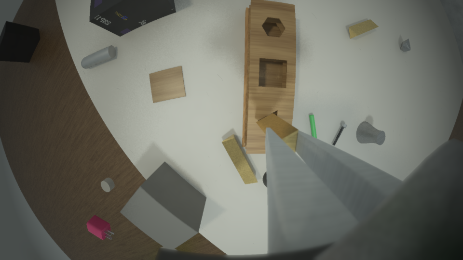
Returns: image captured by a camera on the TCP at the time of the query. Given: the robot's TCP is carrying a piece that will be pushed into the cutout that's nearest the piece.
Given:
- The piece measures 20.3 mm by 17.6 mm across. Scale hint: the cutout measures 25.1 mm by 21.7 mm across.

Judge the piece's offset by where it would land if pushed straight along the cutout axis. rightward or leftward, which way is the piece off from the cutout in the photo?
leftward
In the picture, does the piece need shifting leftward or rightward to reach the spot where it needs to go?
It needs shifting rightward.
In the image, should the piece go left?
No
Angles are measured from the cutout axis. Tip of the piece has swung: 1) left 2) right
1
